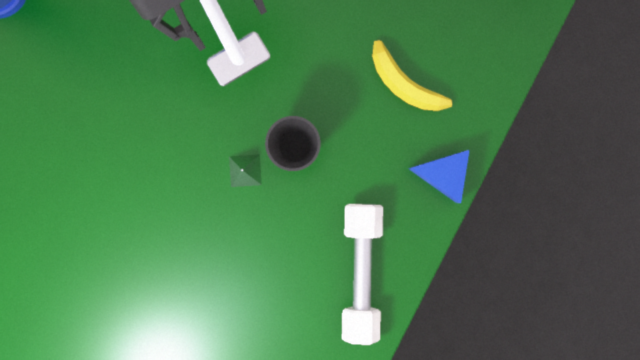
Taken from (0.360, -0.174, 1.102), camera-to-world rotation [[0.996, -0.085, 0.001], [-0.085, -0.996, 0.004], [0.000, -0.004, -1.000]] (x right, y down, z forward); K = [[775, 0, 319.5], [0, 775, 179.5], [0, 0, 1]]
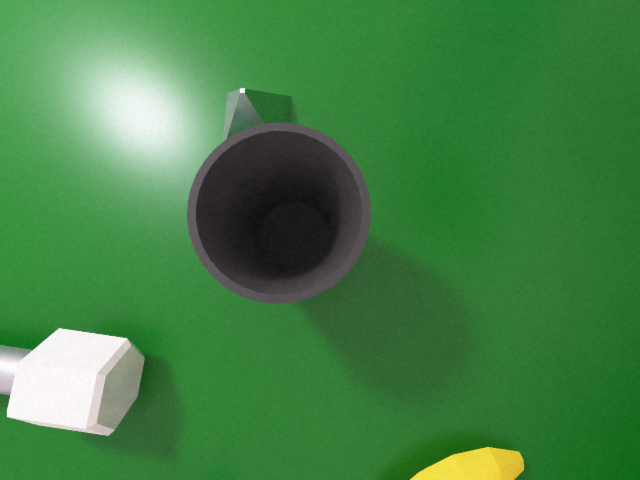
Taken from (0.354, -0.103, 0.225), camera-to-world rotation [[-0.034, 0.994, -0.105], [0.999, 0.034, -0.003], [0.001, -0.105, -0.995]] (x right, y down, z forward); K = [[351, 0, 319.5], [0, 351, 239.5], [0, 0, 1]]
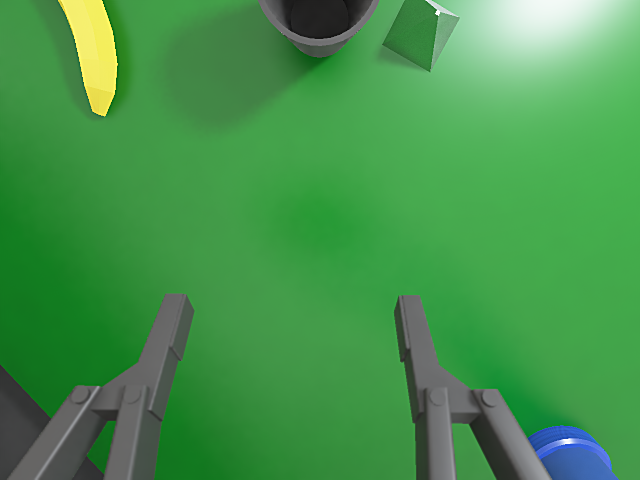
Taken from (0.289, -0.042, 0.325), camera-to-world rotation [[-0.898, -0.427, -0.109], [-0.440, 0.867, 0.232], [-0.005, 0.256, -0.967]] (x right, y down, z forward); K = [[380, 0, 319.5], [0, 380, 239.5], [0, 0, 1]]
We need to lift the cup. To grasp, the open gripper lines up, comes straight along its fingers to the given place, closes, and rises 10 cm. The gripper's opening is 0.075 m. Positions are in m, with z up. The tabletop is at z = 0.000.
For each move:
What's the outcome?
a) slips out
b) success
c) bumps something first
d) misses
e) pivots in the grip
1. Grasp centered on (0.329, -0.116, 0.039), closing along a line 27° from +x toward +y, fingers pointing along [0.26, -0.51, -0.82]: b
